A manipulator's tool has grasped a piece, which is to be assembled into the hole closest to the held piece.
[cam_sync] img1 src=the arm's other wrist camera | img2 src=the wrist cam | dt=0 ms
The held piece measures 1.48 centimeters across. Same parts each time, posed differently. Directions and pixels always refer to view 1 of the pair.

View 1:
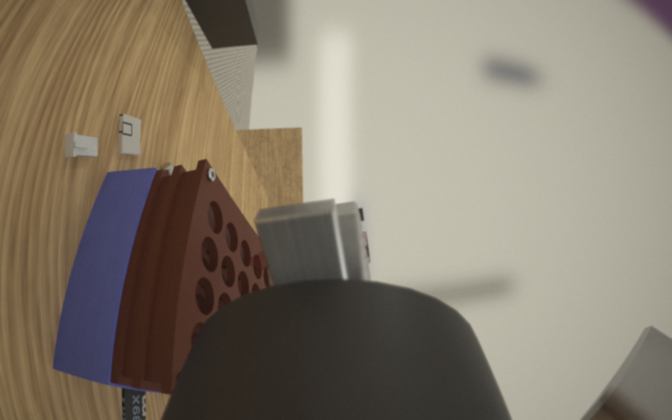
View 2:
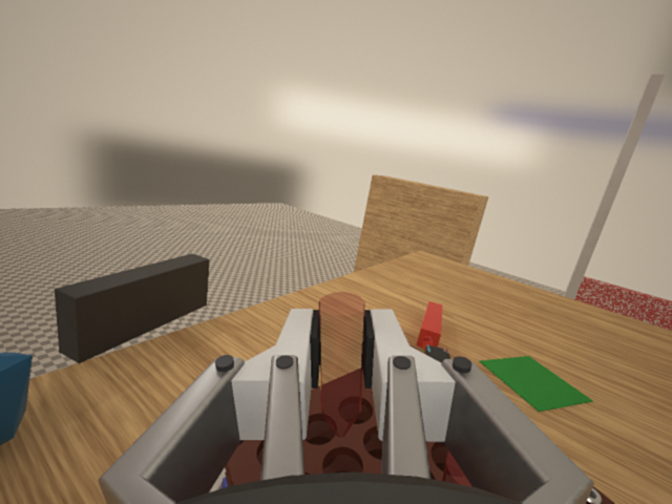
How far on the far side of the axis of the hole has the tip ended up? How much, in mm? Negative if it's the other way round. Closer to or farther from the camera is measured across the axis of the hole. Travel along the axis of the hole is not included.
4.1

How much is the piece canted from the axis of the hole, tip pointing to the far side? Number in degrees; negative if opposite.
-0.3
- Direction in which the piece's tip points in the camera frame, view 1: [-0.99, 0.14, 0.06]
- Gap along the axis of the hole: 10.5 mm

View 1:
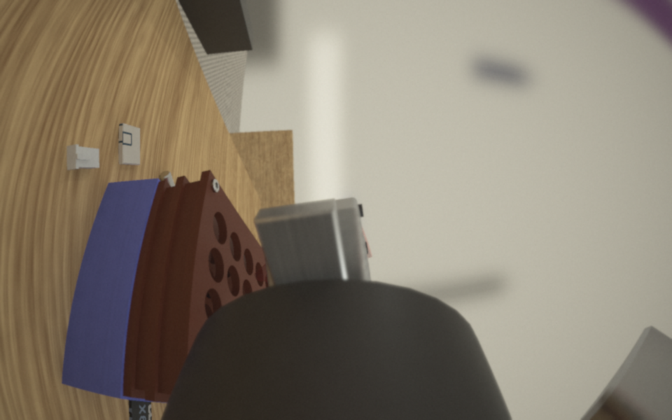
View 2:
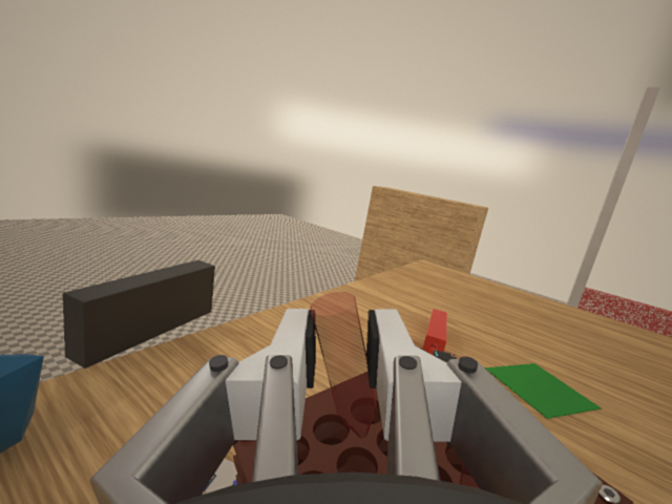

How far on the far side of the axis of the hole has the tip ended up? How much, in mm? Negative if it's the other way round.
4.9

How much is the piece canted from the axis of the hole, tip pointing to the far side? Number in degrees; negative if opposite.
6.6
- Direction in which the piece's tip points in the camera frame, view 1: [-0.94, 0.33, 0.11]
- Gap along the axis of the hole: 10.4 mm
